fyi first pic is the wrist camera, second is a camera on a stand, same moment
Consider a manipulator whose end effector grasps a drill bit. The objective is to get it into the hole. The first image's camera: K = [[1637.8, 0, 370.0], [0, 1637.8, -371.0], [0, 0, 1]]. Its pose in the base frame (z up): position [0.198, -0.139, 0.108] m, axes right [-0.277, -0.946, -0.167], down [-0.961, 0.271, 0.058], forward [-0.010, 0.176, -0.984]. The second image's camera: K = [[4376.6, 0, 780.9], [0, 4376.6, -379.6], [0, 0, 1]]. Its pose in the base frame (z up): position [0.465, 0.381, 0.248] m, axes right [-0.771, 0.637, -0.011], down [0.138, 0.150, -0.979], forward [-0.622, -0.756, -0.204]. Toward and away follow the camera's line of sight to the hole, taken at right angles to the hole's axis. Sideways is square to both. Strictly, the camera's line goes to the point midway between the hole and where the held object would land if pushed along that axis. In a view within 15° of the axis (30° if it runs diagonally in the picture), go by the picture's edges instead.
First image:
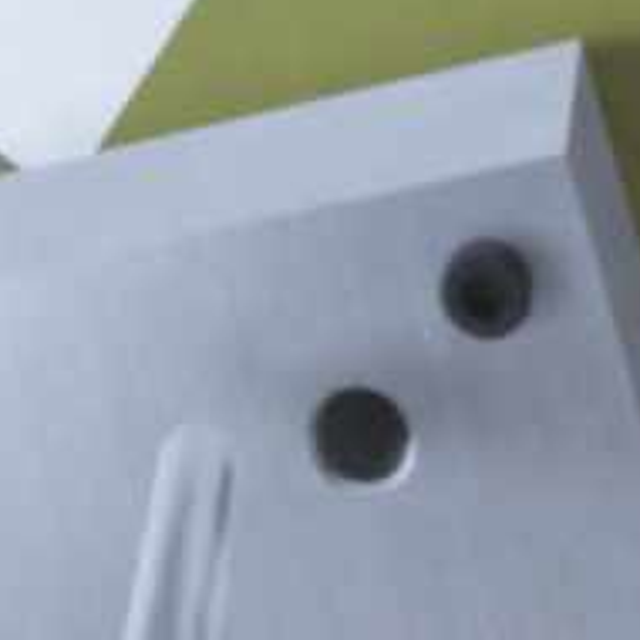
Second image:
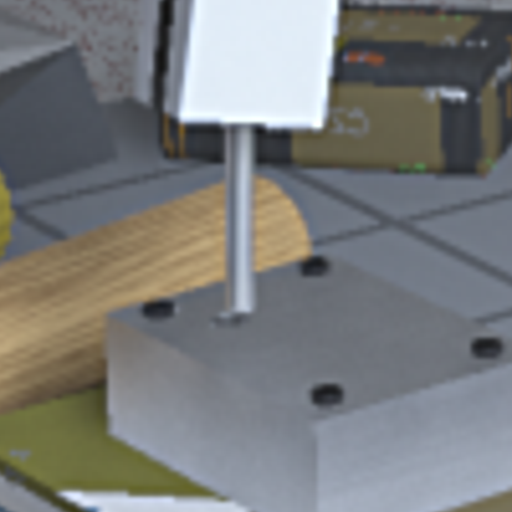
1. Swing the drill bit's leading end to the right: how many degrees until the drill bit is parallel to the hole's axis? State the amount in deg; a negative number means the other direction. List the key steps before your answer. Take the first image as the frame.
Leading end at [201, 453]
10 mm back along its center line: [176, 606]
If it were straight, that would be at [137, 584]
The difference has a component of 44.5 px to the right
At about 23.72 px/mm, that's 44.5 / 23.72 = 1.9 mm
Its rear end leans asin(1.9 / 10) = 11° that way, so its leading end points to the left
Answer: +11
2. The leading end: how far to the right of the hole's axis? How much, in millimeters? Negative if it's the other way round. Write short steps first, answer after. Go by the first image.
Leading end at [201, 453], hole at [360, 440]
Gap along the axis ≈ 3.8 mm
Pushed straight in, it lands at [221, 411]
Its miss has a component of 140.4 px to the left
Scale that way ≈ 20.04 px/mm
Offset = 140.4 / 20.04 = 7.0 mm
Answer: -7.0
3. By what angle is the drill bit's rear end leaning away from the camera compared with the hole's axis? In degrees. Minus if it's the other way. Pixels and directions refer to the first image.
+1
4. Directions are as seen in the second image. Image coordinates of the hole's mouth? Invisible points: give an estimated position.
[230, 319]
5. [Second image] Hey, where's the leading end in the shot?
[238, 310]
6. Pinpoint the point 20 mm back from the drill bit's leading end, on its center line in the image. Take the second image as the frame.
[239, 165]
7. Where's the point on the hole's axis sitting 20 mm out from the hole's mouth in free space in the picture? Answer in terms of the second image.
[225, 182]
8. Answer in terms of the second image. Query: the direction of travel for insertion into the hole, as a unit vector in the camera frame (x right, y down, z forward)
[0.01, 0.98, 0.20]
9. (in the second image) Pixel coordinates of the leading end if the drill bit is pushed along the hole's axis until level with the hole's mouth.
[239, 337]
